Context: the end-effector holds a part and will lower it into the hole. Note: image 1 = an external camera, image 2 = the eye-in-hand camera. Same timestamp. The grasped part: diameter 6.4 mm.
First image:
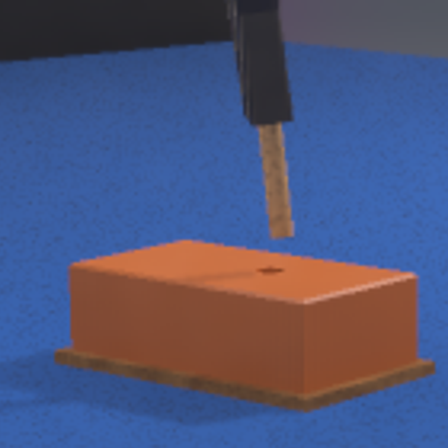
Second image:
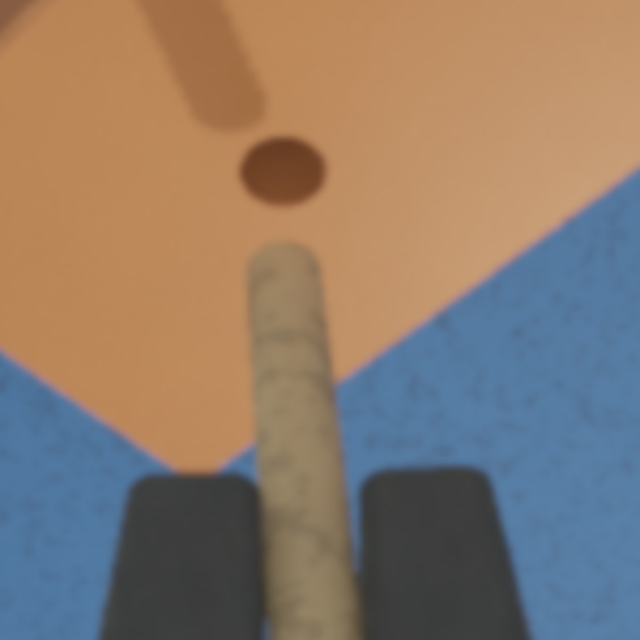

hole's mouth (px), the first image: (269, 270)
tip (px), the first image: (282, 236)
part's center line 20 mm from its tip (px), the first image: (274, 163)
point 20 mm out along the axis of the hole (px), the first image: (268, 198)
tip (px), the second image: (283, 272)
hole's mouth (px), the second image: (283, 172)
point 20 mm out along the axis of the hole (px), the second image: (285, 325)
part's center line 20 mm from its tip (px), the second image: (296, 423)
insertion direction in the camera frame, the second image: [-0.01, -0.65, 0.76]
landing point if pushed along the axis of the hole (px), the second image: (282, 204)
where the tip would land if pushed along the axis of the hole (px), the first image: (282, 270)

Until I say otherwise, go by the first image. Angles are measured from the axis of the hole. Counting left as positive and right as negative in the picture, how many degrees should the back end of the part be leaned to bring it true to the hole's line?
-6°

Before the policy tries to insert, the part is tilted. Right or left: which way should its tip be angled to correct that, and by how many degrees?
Left, 6 degrees

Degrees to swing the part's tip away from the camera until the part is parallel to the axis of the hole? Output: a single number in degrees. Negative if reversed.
2

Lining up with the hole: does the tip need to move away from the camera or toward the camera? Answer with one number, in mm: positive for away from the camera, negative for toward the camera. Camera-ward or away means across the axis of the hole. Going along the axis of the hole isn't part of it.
-0.2

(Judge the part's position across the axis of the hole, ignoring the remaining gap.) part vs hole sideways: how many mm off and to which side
3.5 mm, right

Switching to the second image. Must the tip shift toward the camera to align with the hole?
yes

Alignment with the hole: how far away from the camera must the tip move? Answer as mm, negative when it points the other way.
-3.5
